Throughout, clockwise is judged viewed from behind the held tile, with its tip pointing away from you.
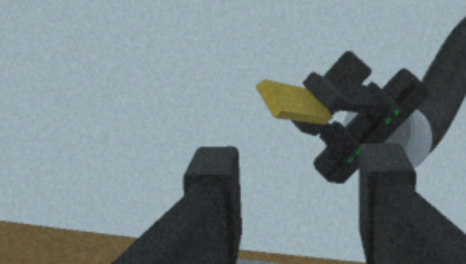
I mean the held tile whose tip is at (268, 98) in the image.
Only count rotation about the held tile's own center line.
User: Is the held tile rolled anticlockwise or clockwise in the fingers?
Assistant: Anticlockwise
